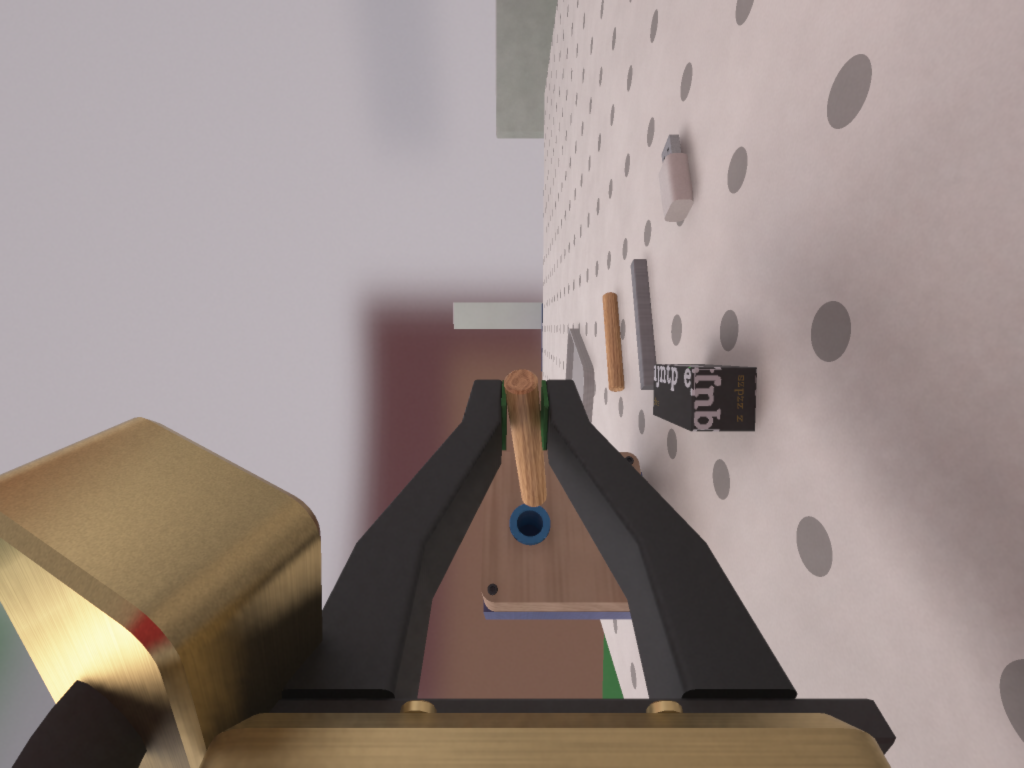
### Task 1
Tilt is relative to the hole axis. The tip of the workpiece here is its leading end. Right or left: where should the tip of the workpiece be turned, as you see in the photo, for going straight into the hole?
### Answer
left
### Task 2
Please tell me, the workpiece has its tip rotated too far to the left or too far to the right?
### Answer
Too far to the right.
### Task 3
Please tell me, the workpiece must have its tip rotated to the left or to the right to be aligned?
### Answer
To the left.
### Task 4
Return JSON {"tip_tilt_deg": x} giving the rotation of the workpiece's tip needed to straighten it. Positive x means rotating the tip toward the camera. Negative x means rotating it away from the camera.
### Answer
{"tip_tilt_deg": -8.4}
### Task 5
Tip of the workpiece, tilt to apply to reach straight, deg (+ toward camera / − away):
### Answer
-8.4°
